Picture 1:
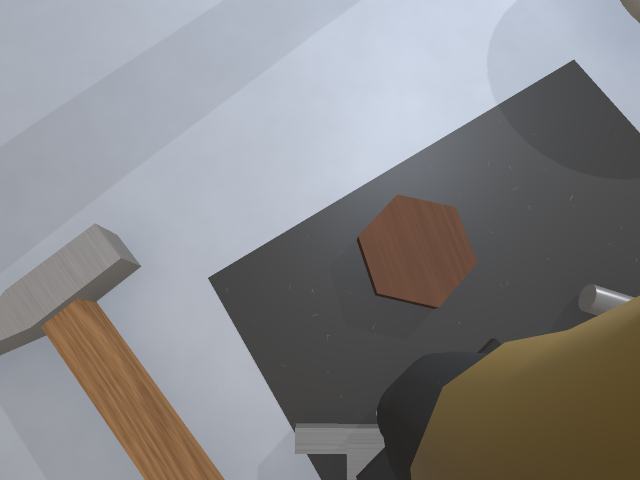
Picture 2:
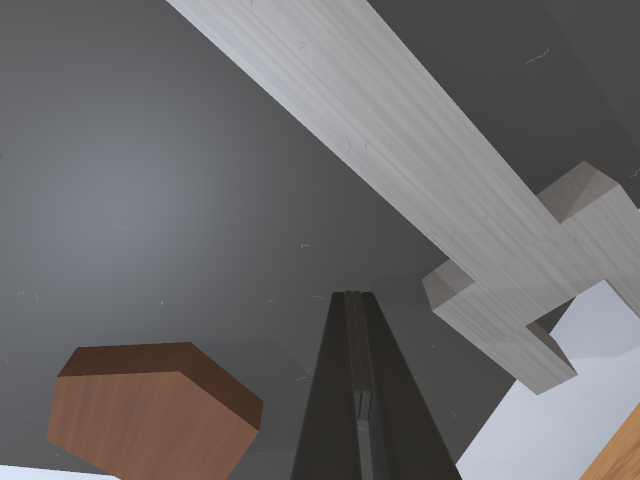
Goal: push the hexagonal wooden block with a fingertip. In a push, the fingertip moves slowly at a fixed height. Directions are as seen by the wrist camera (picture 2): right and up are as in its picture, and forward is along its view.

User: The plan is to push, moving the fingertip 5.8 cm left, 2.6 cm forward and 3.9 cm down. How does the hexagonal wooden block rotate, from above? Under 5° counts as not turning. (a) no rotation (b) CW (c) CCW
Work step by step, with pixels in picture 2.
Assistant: The push goes from (351, 304) to (191, 397).
In picture 2, it goes mostly left.
The center of mass is at (157, 420).
The push's line passes through the center of mass.
Pushing left, through the center of mass, slides it with almost no turn.
Answer: a
